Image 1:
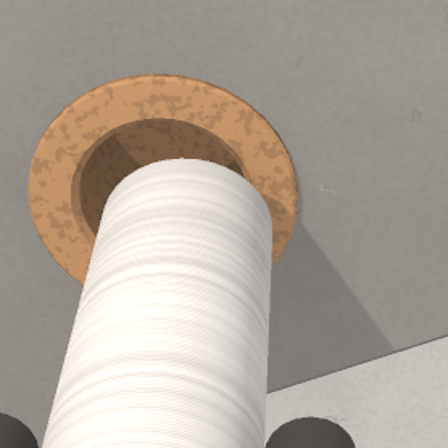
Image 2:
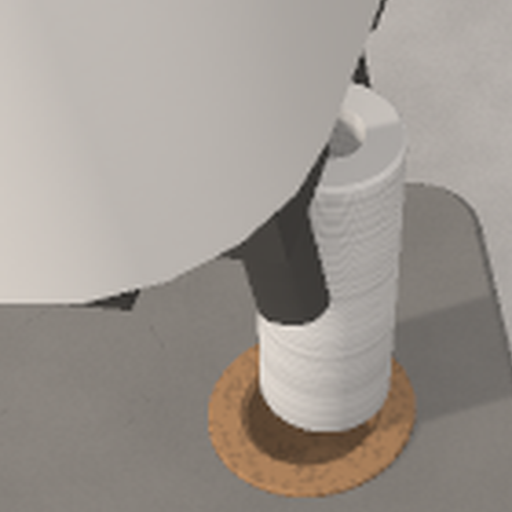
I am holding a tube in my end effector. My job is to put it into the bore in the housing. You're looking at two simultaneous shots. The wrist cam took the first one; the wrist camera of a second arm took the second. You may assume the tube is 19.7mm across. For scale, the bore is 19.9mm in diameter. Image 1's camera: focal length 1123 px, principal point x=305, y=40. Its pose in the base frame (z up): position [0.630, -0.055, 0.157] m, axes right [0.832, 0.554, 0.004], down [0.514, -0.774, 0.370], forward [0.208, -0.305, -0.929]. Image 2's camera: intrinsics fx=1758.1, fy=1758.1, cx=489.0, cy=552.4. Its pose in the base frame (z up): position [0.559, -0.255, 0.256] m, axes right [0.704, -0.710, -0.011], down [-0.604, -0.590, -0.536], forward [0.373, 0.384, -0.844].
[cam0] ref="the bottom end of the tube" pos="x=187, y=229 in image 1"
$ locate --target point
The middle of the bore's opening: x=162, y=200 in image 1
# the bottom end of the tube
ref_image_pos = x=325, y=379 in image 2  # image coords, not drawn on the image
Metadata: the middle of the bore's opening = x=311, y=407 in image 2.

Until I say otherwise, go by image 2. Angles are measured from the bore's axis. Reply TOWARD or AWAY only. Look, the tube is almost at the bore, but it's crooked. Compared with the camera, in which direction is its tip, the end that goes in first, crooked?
AWAY
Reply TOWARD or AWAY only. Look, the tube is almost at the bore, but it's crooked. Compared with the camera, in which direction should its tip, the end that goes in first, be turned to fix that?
TOWARD
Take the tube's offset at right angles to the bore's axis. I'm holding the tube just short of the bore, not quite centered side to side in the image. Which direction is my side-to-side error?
Rightward.
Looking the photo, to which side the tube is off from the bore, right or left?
Right
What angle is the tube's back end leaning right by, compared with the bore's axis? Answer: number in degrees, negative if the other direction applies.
6
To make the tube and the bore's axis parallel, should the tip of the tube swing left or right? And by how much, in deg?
right, 6 deg
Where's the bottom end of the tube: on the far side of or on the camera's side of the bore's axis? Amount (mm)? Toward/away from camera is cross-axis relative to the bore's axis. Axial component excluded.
far side, 2.3 mm
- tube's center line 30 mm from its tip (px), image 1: x=157, y=430
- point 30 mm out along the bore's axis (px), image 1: x=126, y=363
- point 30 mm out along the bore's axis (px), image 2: x=290, y=276
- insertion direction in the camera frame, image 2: [0.01, 0.54, 0.84]
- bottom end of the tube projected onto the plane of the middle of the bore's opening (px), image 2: x=327, y=393
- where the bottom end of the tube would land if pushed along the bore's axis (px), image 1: x=190, y=213
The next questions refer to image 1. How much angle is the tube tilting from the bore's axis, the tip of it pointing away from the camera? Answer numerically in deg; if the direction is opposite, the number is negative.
-6
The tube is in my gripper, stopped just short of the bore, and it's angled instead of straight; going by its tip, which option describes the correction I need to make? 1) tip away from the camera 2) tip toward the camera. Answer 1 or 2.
1
